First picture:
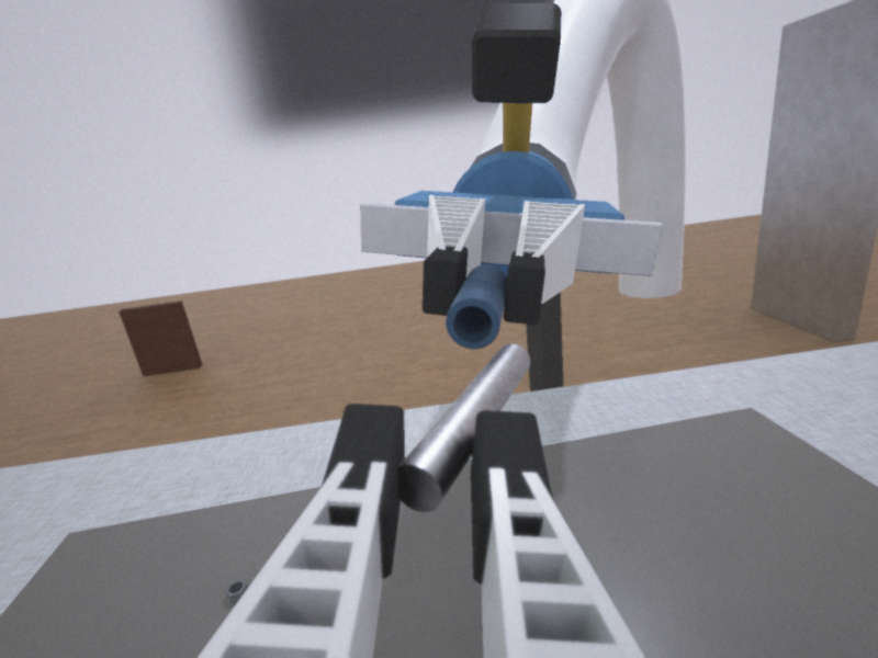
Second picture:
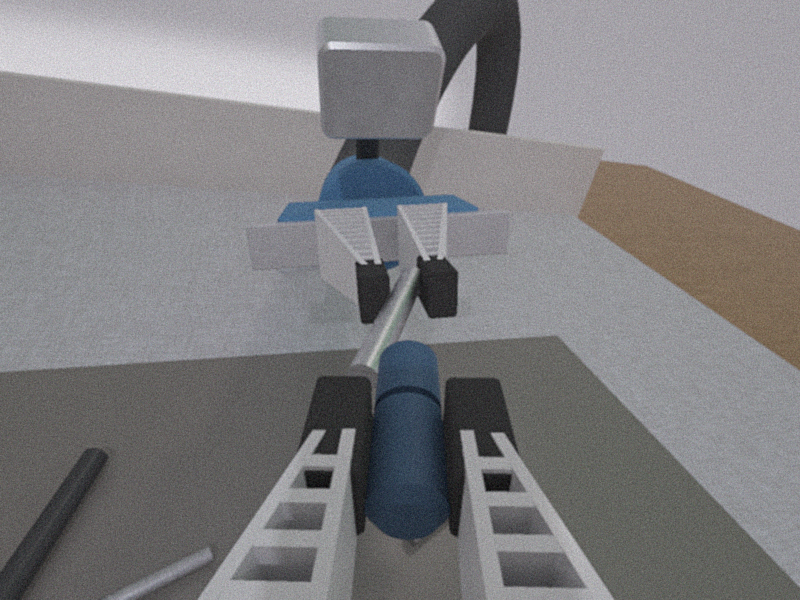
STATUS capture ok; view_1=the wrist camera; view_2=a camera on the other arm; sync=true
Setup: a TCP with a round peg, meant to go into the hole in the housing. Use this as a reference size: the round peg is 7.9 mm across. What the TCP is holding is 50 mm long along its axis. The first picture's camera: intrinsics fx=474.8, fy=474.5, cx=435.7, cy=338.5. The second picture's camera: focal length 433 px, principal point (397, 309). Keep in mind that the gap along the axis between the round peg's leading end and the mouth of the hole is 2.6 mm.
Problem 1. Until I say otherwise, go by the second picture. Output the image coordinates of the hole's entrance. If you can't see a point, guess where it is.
(408, 362)
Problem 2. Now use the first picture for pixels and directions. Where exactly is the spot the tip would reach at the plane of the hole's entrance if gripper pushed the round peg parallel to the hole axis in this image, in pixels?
(513, 355)
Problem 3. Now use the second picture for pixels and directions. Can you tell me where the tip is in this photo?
(363, 377)
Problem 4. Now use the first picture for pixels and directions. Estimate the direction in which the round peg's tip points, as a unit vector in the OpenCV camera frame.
[0.41, -0.33, 0.85]
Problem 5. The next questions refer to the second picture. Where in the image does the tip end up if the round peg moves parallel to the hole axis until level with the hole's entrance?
(362, 385)
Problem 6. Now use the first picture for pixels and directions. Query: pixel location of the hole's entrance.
(472, 324)
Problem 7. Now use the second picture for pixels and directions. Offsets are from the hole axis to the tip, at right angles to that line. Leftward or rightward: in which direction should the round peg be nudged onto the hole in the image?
Rightward
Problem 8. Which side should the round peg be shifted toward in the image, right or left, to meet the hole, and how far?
Right, 9.7 mm
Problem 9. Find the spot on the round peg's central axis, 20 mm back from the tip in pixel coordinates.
(387, 329)
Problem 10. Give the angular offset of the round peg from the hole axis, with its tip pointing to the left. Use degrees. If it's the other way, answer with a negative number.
13
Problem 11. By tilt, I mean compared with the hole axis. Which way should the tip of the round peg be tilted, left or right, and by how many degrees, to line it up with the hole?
Right, 13 degrees
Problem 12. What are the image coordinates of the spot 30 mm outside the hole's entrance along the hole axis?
(408, 293)
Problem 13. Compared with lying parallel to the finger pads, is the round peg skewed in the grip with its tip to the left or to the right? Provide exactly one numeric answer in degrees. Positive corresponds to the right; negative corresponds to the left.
-23
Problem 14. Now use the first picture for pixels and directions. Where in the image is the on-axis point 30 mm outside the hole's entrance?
(451, 382)
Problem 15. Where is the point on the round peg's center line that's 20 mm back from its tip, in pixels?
(484, 397)
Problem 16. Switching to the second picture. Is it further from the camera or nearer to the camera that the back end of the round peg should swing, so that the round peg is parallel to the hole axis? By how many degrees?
1° further
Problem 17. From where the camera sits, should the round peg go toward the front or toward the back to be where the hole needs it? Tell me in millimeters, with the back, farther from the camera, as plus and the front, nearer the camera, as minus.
-7.4 mm
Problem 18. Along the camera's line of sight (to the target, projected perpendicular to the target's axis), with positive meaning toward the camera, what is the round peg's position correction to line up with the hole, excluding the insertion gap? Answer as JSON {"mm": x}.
{"mm": 7.4}
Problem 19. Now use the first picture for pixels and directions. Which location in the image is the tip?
(513, 359)
